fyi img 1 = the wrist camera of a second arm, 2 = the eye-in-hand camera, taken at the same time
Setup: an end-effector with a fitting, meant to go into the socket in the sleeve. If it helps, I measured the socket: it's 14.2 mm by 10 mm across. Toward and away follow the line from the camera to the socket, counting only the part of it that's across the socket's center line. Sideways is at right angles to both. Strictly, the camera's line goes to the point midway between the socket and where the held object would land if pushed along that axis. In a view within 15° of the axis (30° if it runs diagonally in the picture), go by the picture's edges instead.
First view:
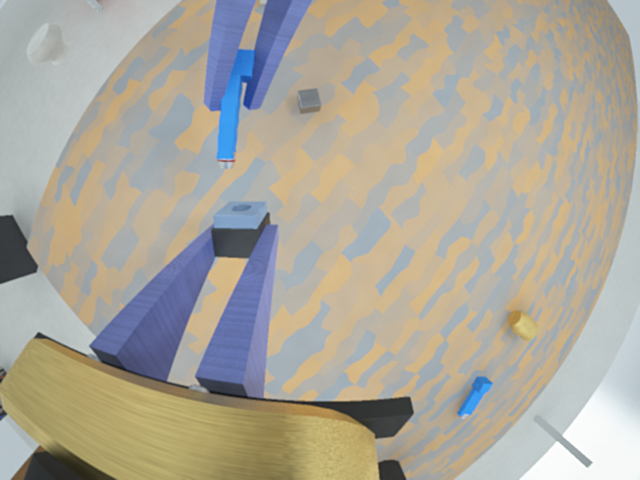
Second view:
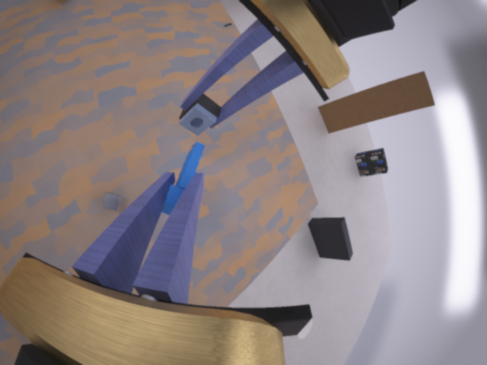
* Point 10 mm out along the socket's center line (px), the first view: (240,190)
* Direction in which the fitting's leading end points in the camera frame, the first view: [-0.12, 0.93, 0.36]
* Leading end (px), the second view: (197,147)
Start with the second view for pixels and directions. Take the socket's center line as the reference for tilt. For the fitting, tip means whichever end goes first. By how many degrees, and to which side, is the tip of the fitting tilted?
5.4° to the right
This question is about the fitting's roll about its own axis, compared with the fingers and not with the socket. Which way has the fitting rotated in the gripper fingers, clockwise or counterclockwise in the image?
Clockwise
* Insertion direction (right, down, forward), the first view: [-0.03, 0.93, 0.38]
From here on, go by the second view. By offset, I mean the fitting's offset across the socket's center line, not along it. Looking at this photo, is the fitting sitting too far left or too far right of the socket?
It's sitting too far right.
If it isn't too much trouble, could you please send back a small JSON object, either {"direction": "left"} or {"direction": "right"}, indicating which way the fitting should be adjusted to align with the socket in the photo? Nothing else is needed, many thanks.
{"direction": "left"}
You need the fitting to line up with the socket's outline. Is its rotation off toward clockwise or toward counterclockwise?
It's off toward counterclockwise.
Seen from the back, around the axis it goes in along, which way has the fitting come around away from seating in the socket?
Counterclockwise
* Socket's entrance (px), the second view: (196,123)
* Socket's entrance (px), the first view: (241,207)
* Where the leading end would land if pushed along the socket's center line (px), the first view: (228,205)
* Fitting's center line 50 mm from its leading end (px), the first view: (234,78)
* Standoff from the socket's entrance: 22.3 mm
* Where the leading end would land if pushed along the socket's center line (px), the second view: (201,129)
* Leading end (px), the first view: (226,167)
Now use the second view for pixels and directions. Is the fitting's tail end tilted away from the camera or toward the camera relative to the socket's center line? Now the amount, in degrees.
Toward, 1.4 deg
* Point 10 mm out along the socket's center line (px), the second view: (194,130)
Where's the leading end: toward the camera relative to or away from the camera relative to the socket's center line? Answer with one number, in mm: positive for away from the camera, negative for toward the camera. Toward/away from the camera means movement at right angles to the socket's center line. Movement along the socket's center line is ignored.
6.9
